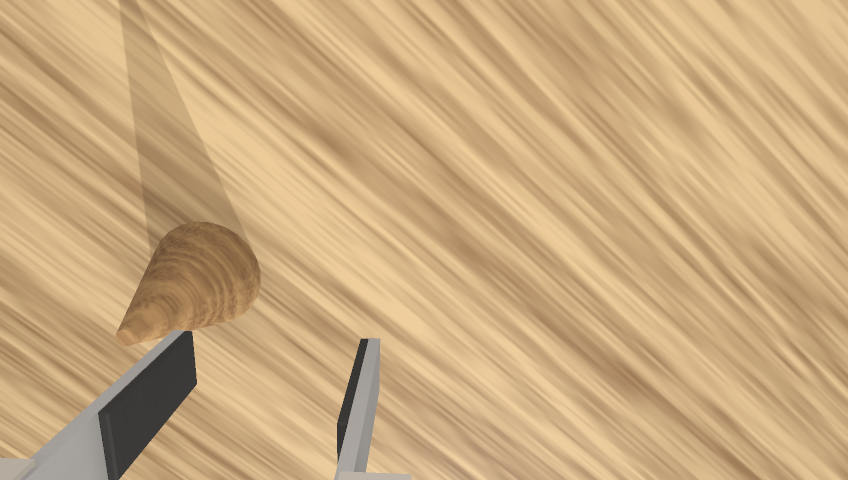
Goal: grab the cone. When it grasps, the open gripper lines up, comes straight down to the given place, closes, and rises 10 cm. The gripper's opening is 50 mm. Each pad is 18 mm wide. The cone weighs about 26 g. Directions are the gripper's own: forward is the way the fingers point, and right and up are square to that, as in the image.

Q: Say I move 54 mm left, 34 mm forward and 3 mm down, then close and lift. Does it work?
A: Yes.

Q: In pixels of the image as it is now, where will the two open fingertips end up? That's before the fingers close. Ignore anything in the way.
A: [91, 312] and [226, 318]

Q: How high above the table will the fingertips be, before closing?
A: 40 mm

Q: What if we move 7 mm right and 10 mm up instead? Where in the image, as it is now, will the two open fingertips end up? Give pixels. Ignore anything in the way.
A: [215, 328] and [383, 335]

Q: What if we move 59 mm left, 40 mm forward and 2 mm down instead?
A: [88, 303] and [219, 309]

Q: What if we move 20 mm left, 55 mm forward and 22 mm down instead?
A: [211, 337] and [330, 342]
